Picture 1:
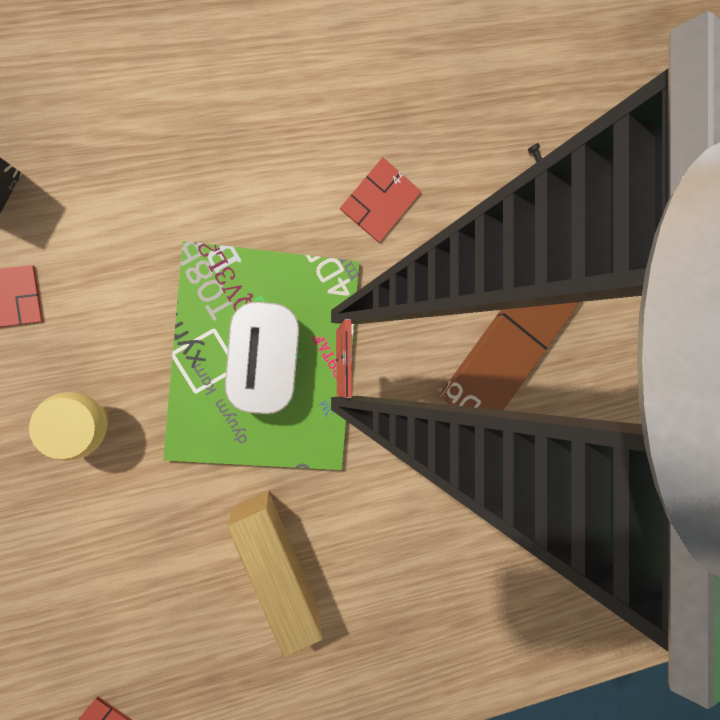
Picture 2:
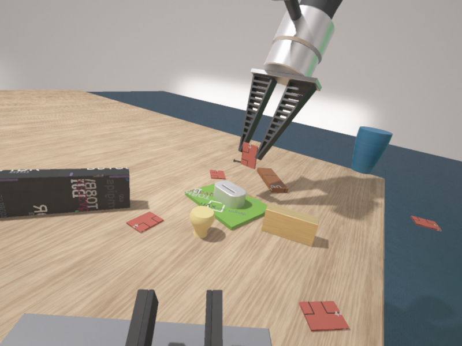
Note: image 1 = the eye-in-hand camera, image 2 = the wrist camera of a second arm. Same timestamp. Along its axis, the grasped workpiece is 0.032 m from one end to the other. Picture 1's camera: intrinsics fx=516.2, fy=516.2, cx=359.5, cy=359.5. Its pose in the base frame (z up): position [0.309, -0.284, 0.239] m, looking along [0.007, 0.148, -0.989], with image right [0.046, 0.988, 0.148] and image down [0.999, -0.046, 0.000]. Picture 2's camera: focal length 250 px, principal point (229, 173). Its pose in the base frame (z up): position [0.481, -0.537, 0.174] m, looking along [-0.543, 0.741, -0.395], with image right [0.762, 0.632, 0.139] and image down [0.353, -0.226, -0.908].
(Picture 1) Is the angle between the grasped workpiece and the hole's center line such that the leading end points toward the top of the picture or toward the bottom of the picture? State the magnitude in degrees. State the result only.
down, 3°
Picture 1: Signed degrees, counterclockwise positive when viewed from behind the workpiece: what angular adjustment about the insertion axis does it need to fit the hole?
-5
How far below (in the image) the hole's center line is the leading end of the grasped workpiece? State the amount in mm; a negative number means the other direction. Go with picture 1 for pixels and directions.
2
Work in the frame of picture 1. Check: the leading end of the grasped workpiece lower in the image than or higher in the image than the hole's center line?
lower
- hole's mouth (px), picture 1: (252, 358)
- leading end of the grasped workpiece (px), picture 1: (339, 362)
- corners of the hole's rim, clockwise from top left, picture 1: (251, 327), (259, 327), (253, 389), (246, 388)
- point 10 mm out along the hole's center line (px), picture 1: (251, 358)
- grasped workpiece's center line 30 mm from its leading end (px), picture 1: (347, 358)
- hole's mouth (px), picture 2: (228, 188)
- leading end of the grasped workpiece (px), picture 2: (247, 166)
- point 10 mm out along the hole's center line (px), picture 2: (229, 181)
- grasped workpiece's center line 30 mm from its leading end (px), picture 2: (250, 145)
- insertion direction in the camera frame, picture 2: [-0.14, 0.91, 0.39]
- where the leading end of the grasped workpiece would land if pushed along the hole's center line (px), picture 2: (244, 183)
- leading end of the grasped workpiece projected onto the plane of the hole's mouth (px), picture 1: (332, 362)
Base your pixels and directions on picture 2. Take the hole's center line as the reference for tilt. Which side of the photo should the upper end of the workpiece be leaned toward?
The right.
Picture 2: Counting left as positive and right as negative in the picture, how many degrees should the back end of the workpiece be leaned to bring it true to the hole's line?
-3°
